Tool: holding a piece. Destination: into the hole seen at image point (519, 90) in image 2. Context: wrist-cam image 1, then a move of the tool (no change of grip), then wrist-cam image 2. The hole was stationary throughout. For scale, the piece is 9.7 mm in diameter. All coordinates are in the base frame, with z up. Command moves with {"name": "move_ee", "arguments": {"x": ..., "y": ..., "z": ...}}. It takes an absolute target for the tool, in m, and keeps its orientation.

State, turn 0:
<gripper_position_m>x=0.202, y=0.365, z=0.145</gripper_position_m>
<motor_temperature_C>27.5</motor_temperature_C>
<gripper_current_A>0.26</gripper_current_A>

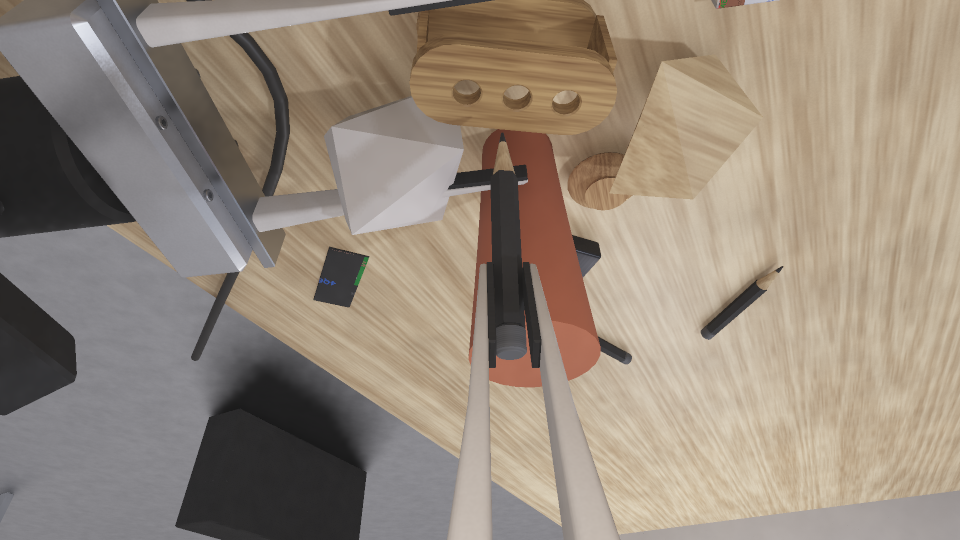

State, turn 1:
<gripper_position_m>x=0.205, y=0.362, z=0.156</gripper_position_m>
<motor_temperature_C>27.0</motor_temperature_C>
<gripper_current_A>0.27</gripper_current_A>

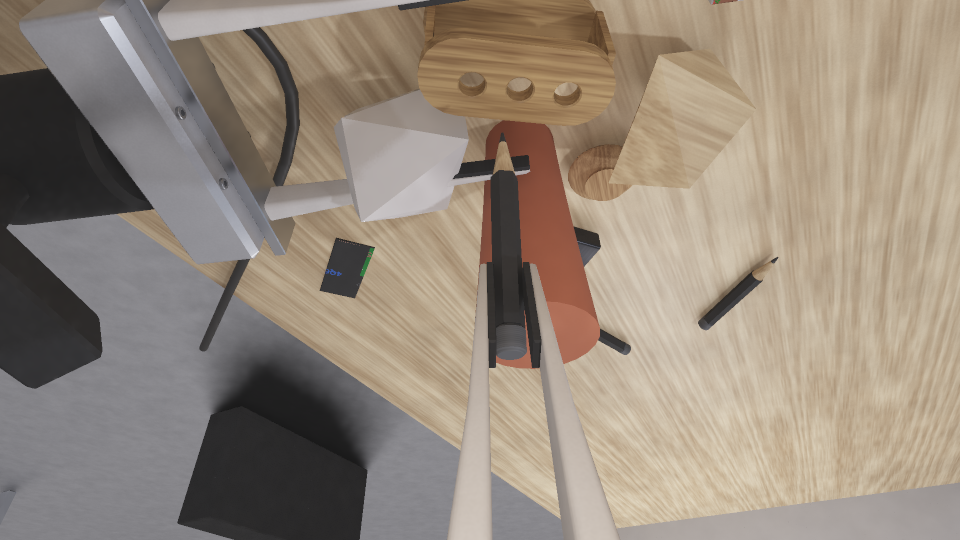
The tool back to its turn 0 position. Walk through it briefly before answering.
Now at x=0.205, y=0.362, z=0.156
Move by x=-0.003, y=0.003, z=-0.011
x: 0.205 - 0.003 = 0.202
y: 0.362 + 0.003 = 0.365
z: 0.156 - 0.011 = 0.145
Final answer: {"name": "move_ee", "arguments": {"x": 0.202, "y": 0.365, "z": 0.145}}
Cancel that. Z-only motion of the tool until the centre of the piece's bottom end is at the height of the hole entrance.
{"name": "move_ee", "arguments": {"x": 0.205, "y": 0.362, "z": 0.131}}
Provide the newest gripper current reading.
0.27 A
